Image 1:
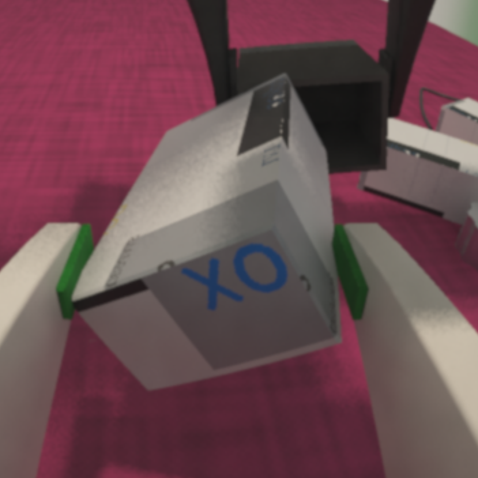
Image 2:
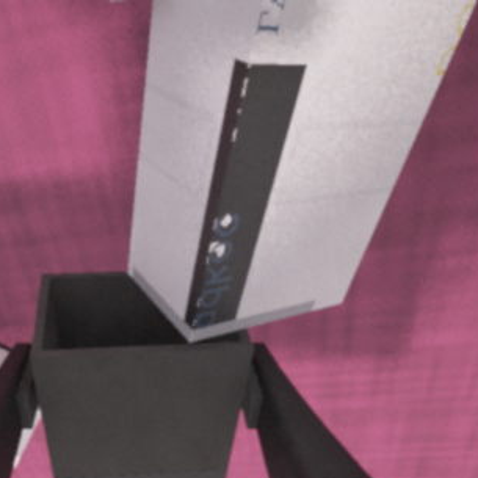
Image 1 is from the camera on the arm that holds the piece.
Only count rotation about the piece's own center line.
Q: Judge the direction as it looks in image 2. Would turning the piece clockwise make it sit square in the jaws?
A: Yes
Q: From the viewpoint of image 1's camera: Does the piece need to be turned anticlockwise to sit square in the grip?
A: No
